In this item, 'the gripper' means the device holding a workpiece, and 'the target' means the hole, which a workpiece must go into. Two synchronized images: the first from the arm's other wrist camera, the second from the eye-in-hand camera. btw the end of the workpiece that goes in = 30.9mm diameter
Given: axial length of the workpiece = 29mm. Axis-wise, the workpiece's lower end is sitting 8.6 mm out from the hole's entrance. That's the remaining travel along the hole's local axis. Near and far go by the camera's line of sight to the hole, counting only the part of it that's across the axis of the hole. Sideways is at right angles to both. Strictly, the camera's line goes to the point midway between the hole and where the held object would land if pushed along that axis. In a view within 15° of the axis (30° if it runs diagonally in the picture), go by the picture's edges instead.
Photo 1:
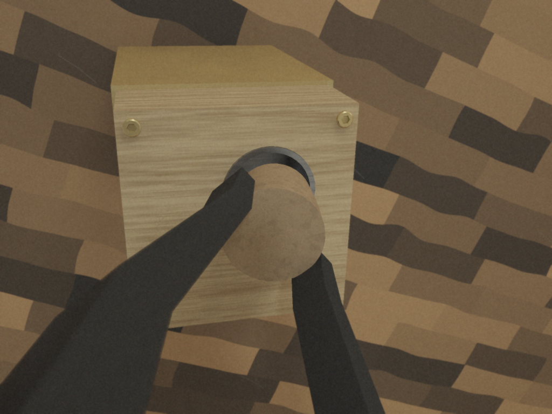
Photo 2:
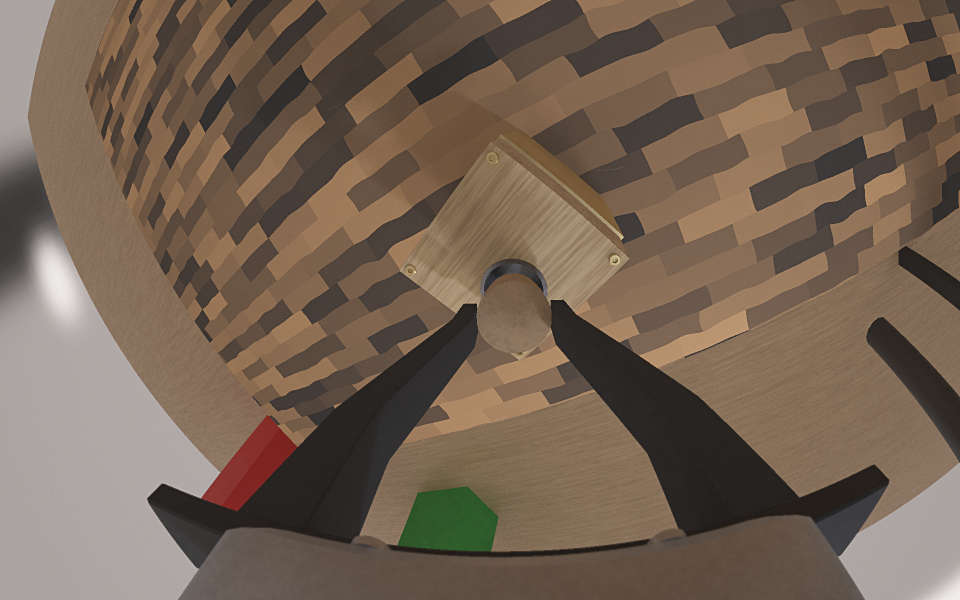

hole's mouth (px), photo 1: (269, 193)
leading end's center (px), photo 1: (273, 199)
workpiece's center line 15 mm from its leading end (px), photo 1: (273, 216)
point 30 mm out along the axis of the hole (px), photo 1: (289, 226)
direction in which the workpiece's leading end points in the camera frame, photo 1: [0.00, -0.41, 0.91]
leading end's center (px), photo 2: (513, 299)
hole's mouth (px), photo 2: (513, 291)
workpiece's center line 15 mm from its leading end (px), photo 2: (513, 308)
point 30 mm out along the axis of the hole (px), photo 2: (505, 320)
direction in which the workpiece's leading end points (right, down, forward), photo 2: [0.07, -0.29, 0.95]
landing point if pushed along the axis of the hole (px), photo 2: (515, 291)
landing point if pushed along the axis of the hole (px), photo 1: (268, 190)

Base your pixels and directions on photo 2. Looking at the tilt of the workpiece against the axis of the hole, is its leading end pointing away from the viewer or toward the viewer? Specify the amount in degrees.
12.8 deg away

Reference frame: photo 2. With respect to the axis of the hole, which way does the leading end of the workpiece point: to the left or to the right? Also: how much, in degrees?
4.8 deg left

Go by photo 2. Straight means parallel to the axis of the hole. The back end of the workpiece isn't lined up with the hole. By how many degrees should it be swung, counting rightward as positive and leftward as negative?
-4.8°

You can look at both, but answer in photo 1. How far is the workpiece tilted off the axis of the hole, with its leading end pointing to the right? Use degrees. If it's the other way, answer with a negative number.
+12.3

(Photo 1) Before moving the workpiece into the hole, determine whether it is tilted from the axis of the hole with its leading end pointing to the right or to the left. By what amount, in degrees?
12.3 deg right
